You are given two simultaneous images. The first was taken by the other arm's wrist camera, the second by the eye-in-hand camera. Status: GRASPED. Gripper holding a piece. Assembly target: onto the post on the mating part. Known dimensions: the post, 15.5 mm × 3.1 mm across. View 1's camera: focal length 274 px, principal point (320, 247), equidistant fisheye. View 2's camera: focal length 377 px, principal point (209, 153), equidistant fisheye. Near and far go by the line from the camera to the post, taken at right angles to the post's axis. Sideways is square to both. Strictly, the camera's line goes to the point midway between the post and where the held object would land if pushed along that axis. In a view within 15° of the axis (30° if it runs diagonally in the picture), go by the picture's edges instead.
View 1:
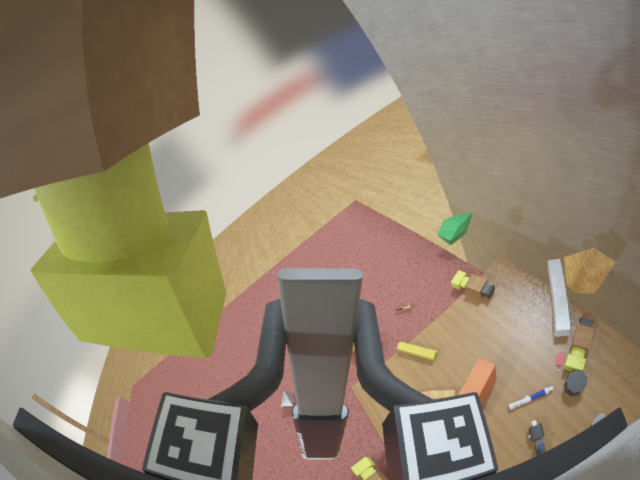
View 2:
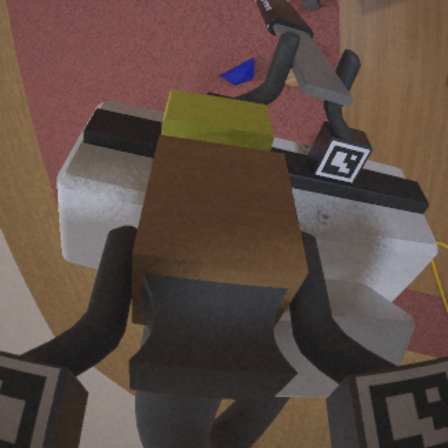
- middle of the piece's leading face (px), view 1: (147, 317)
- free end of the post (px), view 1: (320, 273)
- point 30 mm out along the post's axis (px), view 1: (320, 94)
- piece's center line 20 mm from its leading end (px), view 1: (95, 205)
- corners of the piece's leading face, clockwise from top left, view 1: (107, 287), (228, 290), (212, 359), (77, 341)
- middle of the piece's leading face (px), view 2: (215, 118)
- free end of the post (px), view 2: (327, 95)
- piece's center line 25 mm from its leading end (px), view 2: (214, 178)
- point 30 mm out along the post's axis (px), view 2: (361, 159)
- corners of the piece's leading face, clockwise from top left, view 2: (170, 88), (268, 104), (256, 145), (165, 131)
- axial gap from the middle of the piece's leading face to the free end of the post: 1.5 mm
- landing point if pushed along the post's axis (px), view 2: (215, 115)
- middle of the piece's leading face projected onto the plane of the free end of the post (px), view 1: (151, 324)
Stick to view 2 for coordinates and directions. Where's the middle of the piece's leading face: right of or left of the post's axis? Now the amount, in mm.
left, 30.7 mm
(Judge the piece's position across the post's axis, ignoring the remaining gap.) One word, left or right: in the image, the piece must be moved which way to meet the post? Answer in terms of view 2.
right
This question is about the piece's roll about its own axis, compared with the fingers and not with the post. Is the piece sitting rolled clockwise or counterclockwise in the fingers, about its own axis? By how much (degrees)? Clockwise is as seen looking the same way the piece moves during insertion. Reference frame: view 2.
clockwise, 9°
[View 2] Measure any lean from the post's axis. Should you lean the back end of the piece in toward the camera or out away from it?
toward
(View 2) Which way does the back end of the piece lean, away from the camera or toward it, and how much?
Away from the camera, 2 degrees.
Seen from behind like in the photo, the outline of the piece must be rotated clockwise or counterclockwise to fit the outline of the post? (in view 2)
clockwise
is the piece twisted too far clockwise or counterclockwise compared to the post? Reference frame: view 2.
counterclockwise
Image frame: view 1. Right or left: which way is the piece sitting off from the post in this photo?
left
